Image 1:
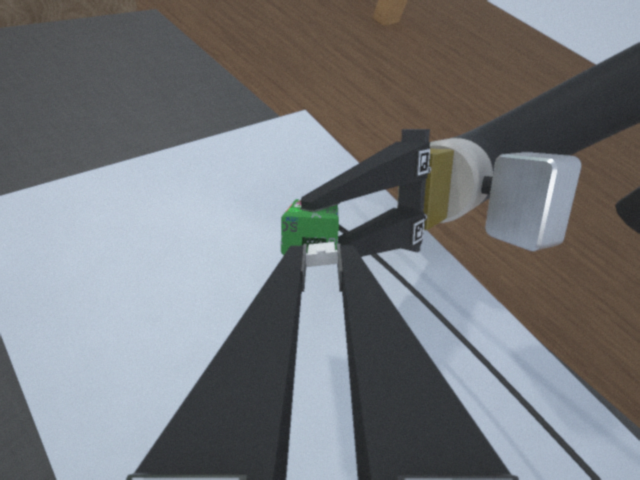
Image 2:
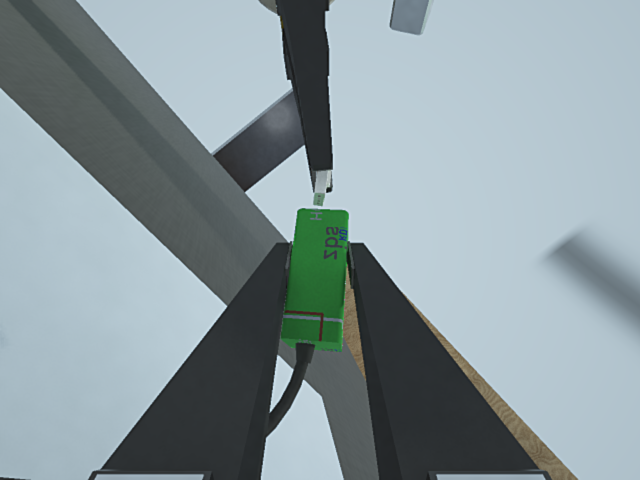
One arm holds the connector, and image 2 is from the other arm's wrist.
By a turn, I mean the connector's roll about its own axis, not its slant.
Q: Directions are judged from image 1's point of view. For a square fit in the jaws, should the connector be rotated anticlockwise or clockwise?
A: Clockwise

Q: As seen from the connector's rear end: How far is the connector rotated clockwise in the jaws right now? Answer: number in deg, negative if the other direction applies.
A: -6.4
